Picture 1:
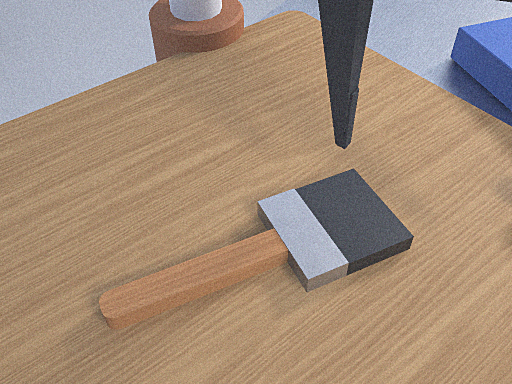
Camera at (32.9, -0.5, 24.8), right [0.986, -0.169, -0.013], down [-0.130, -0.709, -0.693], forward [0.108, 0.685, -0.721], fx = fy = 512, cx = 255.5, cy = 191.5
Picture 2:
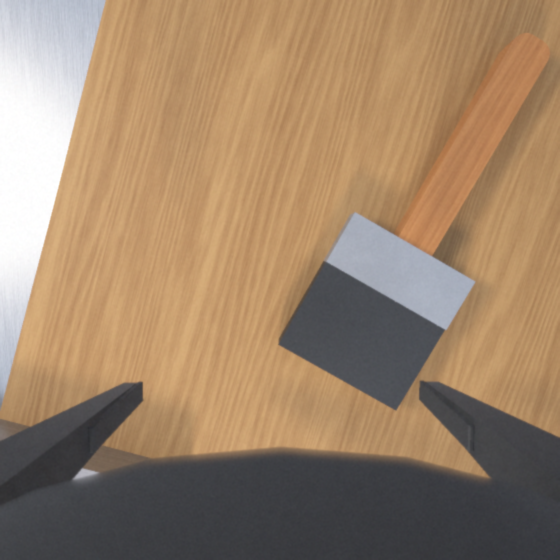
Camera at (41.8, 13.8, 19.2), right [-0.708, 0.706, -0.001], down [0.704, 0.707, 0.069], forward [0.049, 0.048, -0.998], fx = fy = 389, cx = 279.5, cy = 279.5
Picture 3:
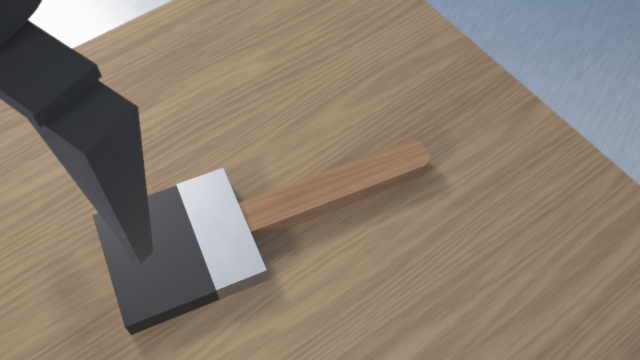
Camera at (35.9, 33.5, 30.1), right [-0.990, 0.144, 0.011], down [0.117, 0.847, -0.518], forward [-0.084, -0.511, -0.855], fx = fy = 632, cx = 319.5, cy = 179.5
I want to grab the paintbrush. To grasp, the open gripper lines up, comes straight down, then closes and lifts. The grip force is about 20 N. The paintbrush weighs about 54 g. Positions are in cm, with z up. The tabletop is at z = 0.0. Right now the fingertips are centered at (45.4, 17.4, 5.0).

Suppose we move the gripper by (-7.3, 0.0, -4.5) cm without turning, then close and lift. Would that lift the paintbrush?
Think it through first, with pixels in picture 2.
Open fingertips: (282, 253) and (497, 252)
Their height above the table: 0.5 cm
Way in: clear.
The fingers overlap it by 0.8 cm from their tips.
Width at the pads: 5.0 cm
Once gripped, the pads press on it about 30° from head-on.
Weight: about 54 g
Center of mass: (404, 257), 0.7 cm horizontally from the middle of where it's gripped
The pads can hold that.
Answer: Yes

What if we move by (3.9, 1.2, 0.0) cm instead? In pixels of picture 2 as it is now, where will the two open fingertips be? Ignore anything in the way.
(94, 483) and (365, 482)

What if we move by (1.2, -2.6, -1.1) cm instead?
(84, 357) and (341, 356)
